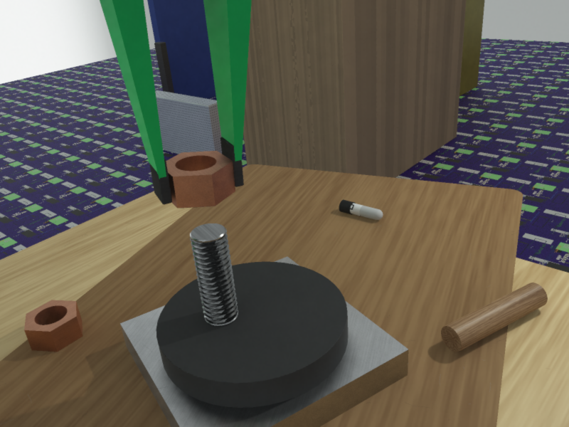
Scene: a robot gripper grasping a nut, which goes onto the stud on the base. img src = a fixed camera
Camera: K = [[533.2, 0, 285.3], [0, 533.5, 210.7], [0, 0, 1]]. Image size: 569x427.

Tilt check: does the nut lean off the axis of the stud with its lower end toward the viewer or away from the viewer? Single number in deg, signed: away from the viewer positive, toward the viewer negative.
1
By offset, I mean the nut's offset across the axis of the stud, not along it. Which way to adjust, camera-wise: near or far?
Near.
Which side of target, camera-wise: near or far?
Far.
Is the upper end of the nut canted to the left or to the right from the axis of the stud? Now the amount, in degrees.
2 deg right
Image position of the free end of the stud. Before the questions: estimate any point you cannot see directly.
x=207, y=231
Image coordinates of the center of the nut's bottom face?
x=199, y=193
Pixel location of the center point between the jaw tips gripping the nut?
x=199, y=189
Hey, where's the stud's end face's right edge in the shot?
x=224, y=228
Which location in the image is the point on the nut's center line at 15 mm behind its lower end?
x=196, y=171
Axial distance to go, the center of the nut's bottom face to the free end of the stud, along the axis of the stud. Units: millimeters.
25 mm
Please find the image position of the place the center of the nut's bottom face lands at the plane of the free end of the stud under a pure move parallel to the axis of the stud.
x=205, y=229
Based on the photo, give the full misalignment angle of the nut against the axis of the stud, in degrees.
2
